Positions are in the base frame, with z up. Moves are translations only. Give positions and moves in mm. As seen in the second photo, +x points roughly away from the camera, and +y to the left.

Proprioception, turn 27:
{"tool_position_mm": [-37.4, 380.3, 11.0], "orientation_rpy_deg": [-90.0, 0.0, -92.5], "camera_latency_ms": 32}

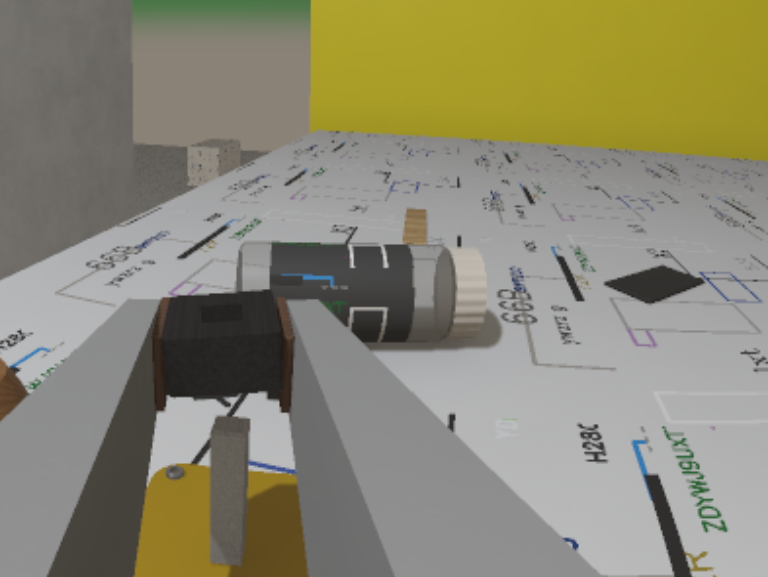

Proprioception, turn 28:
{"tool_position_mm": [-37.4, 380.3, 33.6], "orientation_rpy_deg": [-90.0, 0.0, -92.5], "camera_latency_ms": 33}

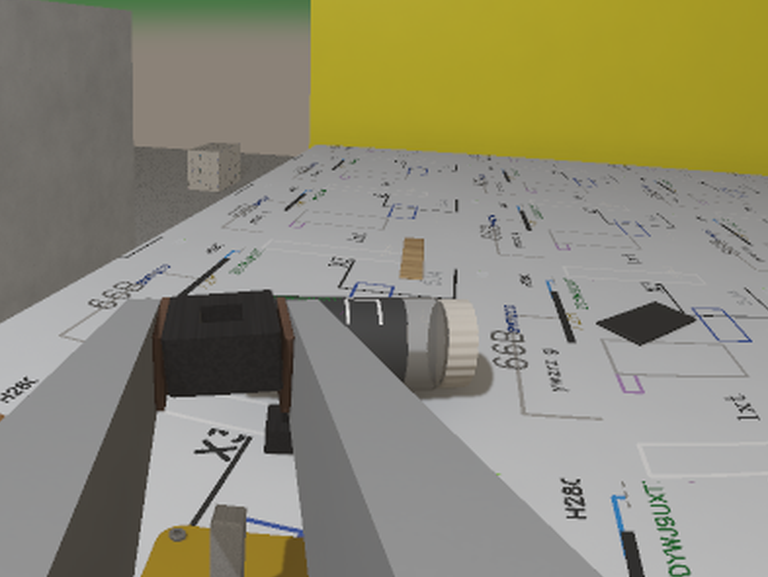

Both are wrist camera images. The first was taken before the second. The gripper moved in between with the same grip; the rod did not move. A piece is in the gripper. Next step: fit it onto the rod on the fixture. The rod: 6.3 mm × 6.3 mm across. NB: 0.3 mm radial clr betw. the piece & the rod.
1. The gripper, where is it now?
[-37.4, 380.3, 33.6]

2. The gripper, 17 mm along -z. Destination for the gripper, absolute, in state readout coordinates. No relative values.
[-37.4, 380.3, 16.6]

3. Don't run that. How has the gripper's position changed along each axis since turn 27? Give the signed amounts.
[0.0, 0.0, 22.6]
